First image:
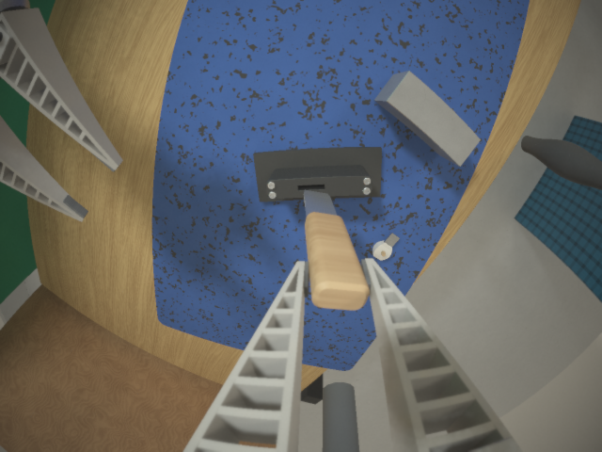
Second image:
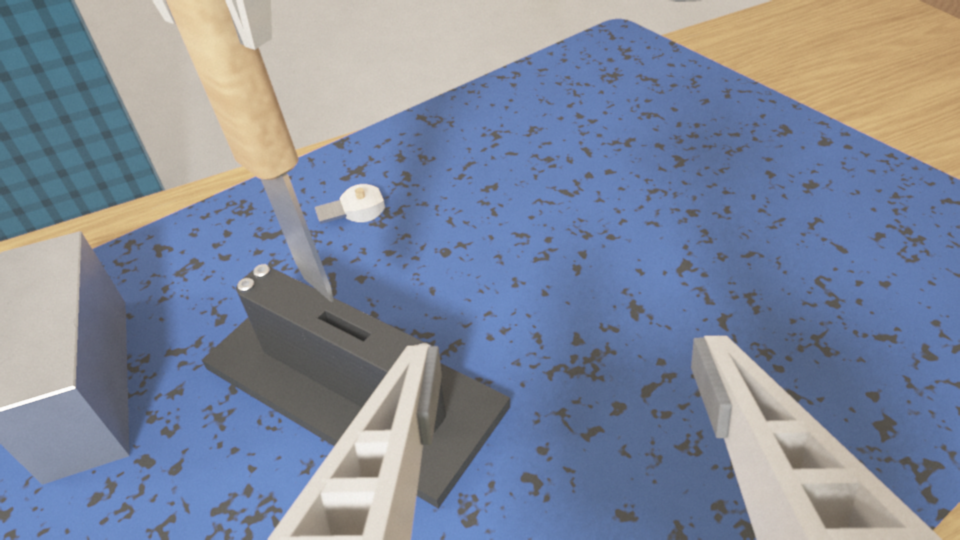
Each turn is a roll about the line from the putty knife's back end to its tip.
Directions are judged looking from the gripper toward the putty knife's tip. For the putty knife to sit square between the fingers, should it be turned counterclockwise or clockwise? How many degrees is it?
15° counterclockwise
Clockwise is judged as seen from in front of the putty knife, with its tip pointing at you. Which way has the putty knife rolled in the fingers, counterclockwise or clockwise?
Counterclockwise
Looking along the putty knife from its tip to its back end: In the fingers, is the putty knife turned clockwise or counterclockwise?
Counterclockwise
